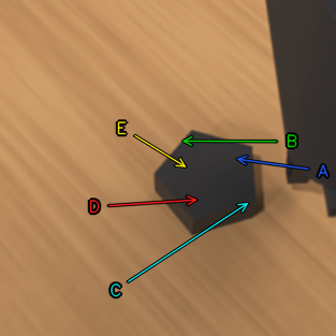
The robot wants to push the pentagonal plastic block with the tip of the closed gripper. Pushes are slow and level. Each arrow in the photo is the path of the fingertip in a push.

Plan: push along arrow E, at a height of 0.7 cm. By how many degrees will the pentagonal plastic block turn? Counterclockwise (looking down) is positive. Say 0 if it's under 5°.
0
